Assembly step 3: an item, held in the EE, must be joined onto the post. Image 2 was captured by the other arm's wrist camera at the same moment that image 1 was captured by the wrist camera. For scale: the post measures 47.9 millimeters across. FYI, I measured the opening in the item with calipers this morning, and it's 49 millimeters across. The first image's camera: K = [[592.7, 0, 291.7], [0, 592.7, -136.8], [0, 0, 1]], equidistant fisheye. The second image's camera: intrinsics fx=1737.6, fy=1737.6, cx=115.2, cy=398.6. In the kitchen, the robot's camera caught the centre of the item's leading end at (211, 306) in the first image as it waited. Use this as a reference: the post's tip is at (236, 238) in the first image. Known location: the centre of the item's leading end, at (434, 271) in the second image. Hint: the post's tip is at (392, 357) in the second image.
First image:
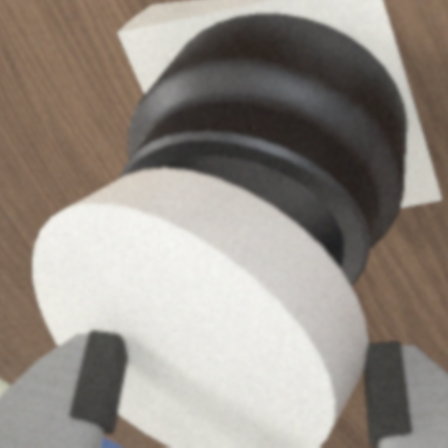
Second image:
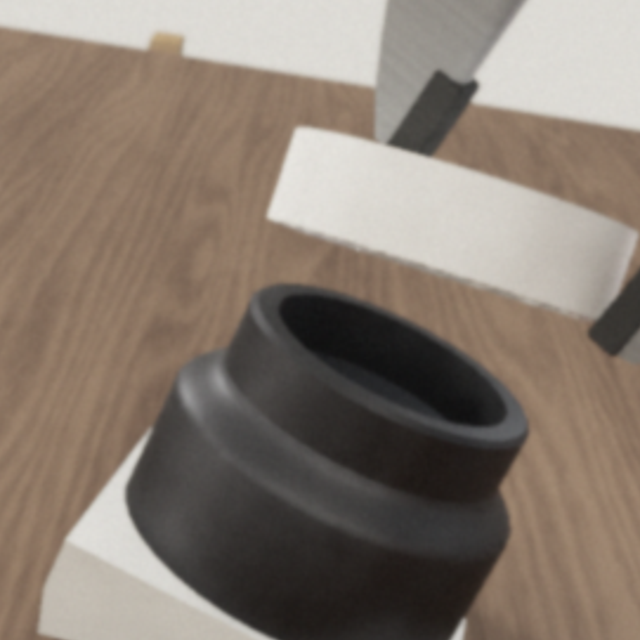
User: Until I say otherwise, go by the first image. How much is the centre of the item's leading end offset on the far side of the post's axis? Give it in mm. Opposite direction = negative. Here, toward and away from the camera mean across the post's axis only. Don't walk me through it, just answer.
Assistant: 2

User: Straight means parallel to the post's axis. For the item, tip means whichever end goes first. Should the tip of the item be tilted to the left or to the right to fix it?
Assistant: The tip should be tilted to the left.

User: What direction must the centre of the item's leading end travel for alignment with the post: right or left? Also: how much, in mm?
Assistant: Left, 1 mm
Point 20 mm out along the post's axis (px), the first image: (202, 319)
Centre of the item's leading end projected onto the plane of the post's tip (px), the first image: (236, 245)
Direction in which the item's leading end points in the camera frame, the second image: [-0.30, 0.95, 0.11]
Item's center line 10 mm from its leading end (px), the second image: (455, 208)
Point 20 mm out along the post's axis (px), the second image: (451, 245)
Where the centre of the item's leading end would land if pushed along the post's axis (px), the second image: (388, 359)

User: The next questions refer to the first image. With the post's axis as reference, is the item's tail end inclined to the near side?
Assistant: Yes

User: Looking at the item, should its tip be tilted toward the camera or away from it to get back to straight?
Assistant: toward
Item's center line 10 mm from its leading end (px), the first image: (178, 339)

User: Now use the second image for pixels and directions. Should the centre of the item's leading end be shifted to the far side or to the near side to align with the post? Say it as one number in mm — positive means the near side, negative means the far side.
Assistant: -2

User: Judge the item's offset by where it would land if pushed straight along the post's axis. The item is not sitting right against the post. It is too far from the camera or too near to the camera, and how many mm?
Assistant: Too near to the camera, by 2 mm.

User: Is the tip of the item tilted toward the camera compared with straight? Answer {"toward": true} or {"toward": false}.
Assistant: {"toward": true}
